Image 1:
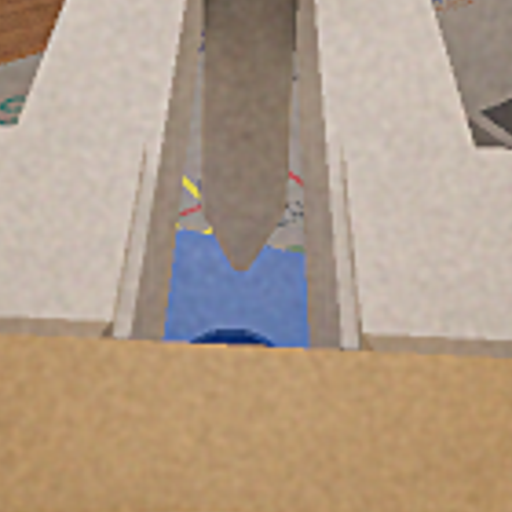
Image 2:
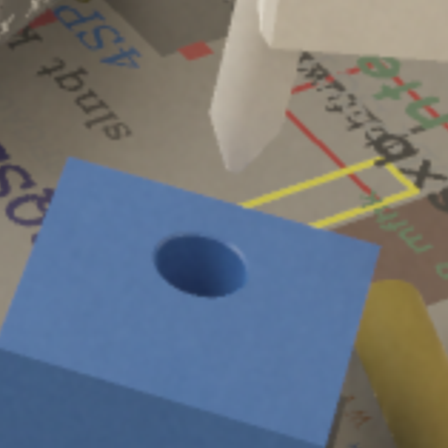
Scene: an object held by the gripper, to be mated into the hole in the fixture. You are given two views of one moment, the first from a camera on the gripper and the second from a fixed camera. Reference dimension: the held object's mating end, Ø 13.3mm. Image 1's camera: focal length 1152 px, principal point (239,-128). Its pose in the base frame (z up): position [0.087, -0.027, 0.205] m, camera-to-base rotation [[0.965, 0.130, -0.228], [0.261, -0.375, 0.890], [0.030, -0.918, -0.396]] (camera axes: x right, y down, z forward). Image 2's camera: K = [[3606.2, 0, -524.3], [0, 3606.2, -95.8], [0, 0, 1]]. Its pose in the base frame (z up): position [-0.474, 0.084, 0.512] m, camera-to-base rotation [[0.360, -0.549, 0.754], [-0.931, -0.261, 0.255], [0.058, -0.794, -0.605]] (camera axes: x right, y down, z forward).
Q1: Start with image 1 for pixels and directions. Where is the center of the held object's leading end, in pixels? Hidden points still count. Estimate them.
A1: (240,264)

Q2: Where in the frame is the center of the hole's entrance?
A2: (232,370)

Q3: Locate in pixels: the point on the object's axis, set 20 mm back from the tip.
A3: (244,159)

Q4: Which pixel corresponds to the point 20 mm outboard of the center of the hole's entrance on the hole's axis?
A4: (235,276)

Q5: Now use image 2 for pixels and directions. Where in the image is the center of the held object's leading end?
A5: (234,166)

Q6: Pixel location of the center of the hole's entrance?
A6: (201,263)

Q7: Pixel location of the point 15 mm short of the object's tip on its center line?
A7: (249,105)

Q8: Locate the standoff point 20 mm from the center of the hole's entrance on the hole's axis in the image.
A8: (220,184)

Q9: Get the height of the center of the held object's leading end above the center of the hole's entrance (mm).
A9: 24

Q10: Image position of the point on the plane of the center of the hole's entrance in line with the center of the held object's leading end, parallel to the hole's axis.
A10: (210,262)

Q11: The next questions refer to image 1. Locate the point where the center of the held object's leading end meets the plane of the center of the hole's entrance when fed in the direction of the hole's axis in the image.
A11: (236,379)

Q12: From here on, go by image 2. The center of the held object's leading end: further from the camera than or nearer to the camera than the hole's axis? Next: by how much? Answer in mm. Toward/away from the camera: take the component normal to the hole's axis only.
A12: 1 mm further

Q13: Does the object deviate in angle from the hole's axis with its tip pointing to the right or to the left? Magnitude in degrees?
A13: 0.0 degrees

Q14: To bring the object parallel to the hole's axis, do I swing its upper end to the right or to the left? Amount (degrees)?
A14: 0.0 degrees

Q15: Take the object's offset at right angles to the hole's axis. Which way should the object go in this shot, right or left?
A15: It should go left.

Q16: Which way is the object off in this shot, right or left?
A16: It's off to the right.
